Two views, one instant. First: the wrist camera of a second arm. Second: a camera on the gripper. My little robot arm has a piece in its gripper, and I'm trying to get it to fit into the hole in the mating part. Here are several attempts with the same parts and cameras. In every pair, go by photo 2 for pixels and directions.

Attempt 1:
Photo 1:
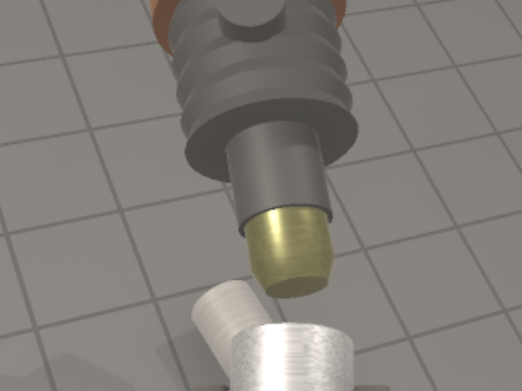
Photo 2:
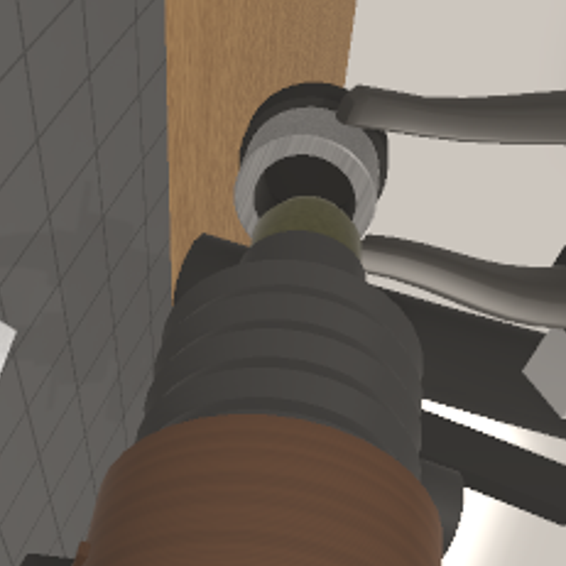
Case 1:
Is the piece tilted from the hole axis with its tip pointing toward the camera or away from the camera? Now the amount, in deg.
10° toward
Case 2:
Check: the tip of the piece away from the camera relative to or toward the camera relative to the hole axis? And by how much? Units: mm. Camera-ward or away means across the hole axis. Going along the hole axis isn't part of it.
1 mm toward
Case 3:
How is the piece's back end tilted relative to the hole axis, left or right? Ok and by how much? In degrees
3° right
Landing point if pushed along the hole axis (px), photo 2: (314, 200)

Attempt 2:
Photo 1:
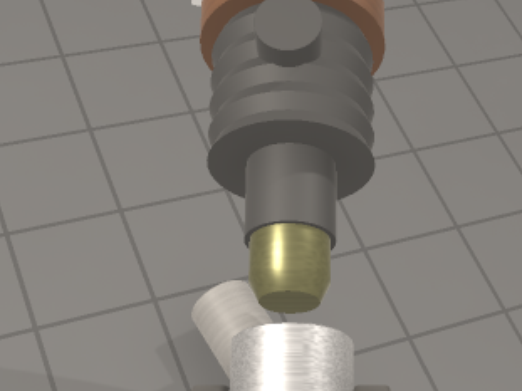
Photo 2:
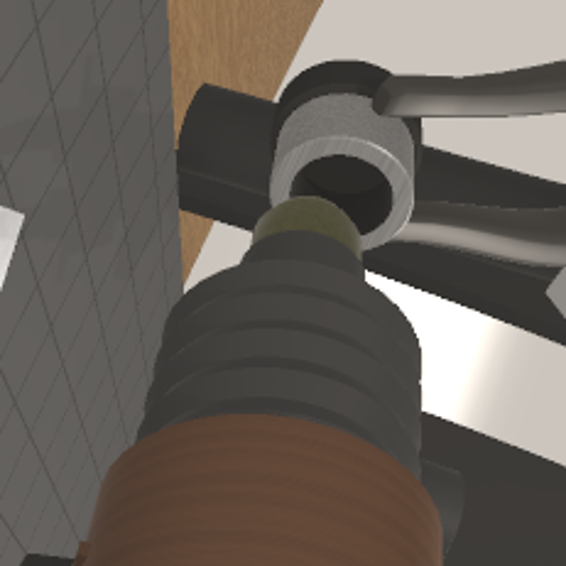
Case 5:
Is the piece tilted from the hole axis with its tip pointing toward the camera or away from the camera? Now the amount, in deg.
0°
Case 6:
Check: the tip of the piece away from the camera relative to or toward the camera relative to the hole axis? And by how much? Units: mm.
0 mm
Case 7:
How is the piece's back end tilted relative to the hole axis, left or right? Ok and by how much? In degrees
0°
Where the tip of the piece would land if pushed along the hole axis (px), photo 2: (313, 192)

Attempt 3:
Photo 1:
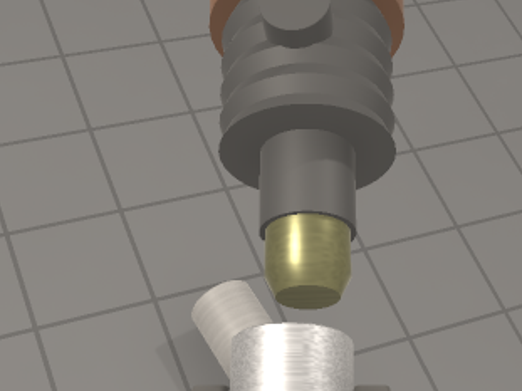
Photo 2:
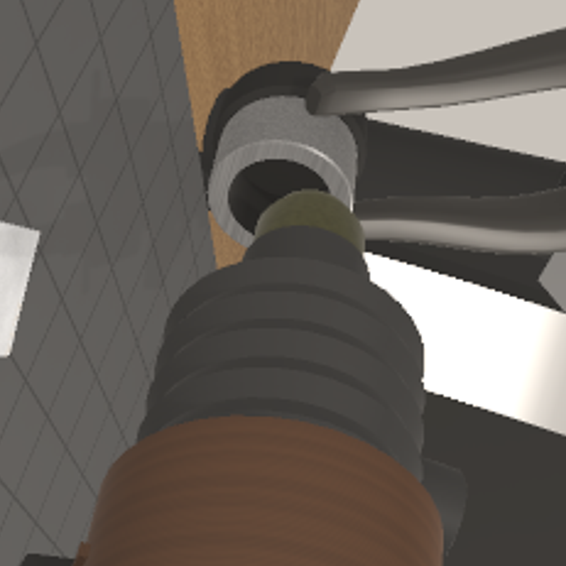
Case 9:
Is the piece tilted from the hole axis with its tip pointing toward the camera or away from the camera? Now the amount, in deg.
1° toward
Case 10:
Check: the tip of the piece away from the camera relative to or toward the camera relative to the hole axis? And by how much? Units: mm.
2 mm toward
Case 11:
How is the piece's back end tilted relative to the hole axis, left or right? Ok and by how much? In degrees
0°
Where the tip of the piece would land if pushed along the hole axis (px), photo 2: (315, 195)

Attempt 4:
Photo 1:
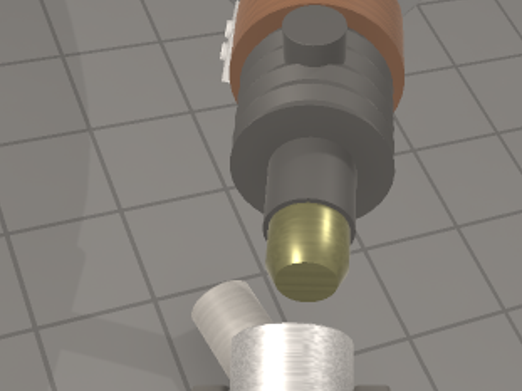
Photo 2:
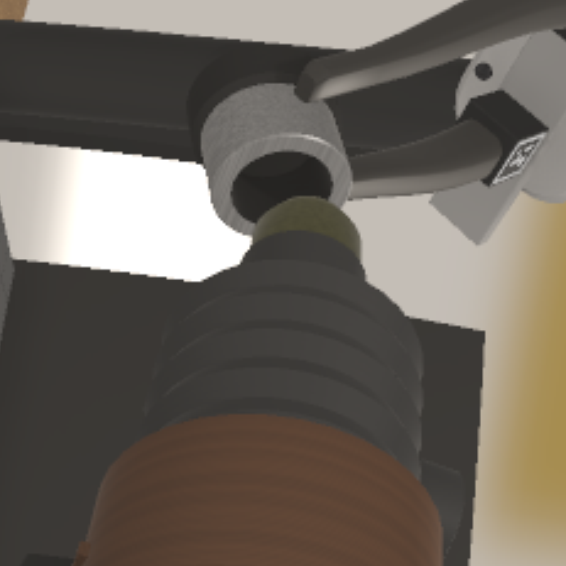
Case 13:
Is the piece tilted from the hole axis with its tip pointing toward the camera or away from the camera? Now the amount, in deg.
10° away
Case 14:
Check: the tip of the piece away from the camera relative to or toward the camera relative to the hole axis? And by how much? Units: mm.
2 mm toward
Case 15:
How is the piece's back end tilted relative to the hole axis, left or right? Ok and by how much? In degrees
13° left
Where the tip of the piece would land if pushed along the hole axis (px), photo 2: (296, 179)

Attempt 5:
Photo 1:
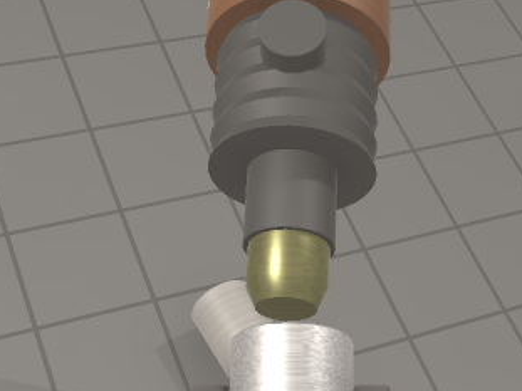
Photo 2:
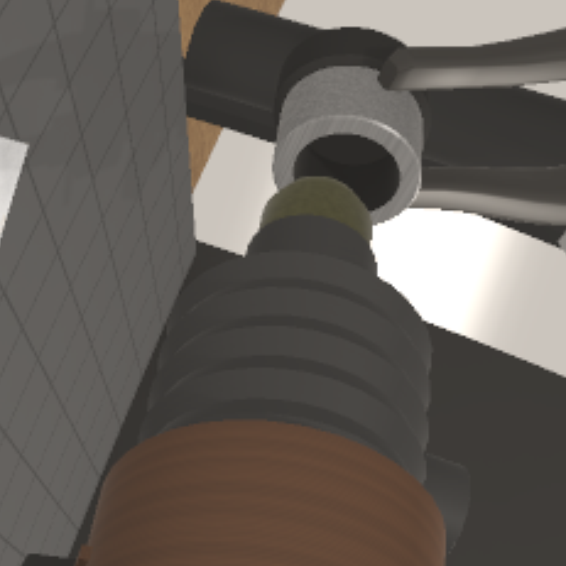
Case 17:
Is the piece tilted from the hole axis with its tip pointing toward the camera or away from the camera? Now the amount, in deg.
2° away
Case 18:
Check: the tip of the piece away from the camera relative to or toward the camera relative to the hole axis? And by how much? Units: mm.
0 mm
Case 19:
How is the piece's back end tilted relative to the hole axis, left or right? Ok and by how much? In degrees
1° left
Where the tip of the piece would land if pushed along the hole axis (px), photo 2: (323, 175)

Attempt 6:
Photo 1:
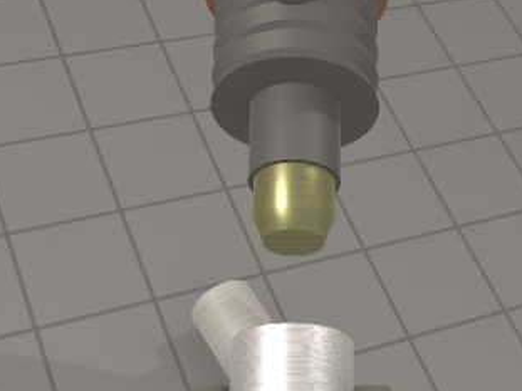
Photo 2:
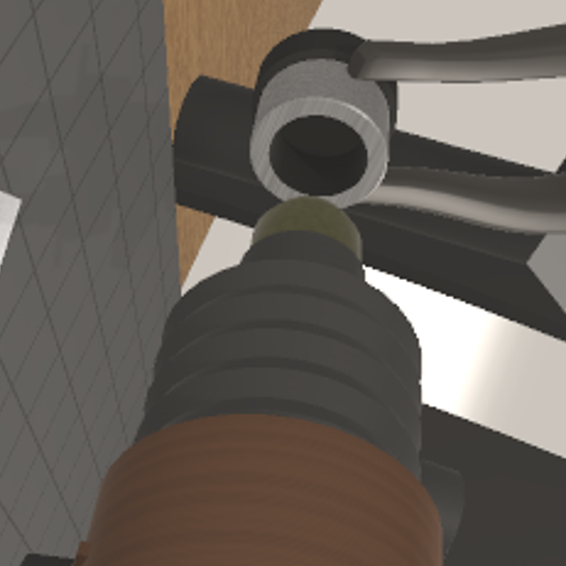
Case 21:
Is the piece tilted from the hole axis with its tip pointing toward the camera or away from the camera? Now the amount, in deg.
0°
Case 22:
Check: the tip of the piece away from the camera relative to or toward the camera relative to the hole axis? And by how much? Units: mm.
0 mm
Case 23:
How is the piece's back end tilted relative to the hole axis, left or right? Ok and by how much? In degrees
0°
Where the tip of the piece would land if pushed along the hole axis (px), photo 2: (318, 156)
